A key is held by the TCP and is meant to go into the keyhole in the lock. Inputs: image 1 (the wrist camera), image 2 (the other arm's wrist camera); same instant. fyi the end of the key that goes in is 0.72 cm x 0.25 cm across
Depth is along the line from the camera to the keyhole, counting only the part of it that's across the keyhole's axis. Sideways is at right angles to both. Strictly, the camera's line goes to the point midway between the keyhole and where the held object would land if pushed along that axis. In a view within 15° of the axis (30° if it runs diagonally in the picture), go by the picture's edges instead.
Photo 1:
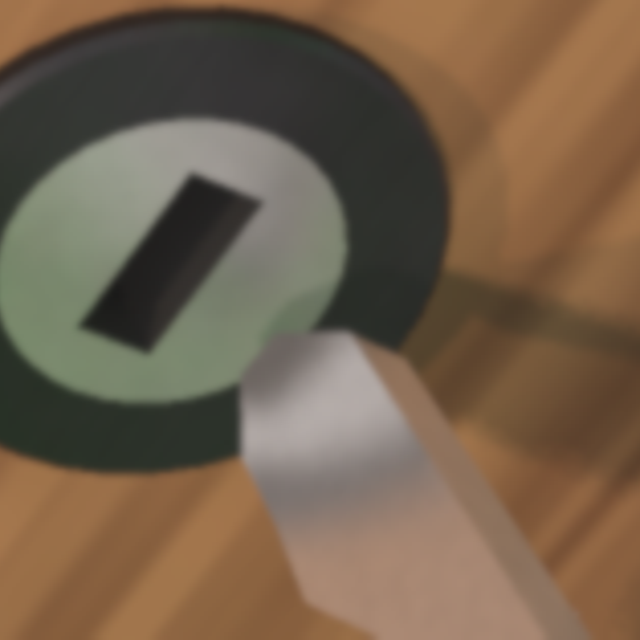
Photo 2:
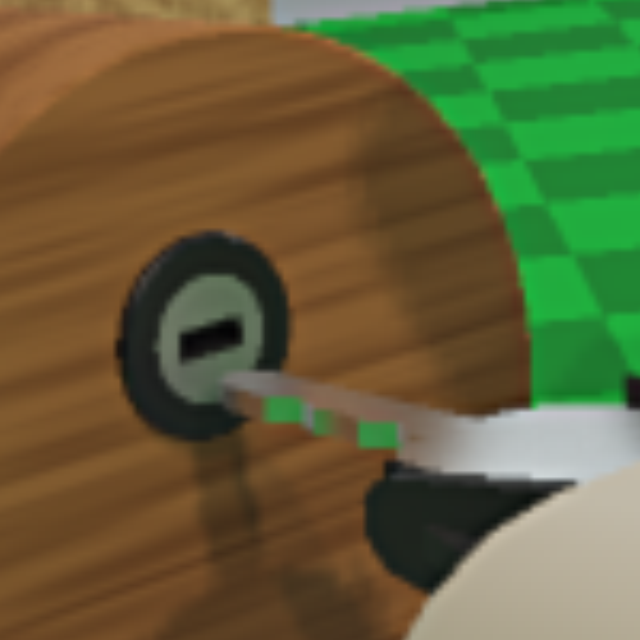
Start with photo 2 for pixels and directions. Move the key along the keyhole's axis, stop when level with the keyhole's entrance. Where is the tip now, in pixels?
(210, 382)

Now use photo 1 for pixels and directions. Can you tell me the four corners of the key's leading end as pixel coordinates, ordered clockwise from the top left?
(275, 332), (329, 358), (294, 400), (240, 374)

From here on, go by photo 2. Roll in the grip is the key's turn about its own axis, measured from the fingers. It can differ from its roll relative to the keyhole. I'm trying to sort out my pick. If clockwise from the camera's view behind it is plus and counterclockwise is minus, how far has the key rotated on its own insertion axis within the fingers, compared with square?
3.5°

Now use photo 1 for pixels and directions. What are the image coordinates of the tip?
(285, 366)

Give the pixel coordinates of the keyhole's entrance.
(169, 264)

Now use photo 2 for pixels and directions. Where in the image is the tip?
(227, 386)

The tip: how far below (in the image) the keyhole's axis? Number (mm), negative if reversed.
4.2

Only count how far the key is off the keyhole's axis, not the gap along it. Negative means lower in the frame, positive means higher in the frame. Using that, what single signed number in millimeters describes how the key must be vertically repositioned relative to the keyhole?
+4.2 mm

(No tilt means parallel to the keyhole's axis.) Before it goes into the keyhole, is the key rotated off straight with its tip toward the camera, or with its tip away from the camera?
It's rotated with its tip toward the camera.

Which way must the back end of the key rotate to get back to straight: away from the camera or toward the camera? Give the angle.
Toward the camera, 2.1°

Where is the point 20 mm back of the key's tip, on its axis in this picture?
(362, 420)

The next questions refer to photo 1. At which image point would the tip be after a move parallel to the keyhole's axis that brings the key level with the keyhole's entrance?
(257, 315)

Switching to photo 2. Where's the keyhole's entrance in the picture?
(210, 338)

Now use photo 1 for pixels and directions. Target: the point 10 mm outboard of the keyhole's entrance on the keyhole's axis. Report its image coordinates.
(260, 446)

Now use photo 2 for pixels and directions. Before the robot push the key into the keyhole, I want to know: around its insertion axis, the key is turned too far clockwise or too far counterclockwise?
Too far clockwise

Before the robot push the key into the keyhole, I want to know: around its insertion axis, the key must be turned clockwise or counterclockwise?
Counterclockwise

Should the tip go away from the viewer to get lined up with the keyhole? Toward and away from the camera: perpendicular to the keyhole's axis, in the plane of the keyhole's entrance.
no

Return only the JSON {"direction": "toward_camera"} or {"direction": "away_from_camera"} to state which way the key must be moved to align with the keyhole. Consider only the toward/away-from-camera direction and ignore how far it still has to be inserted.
{"direction": "toward_camera"}
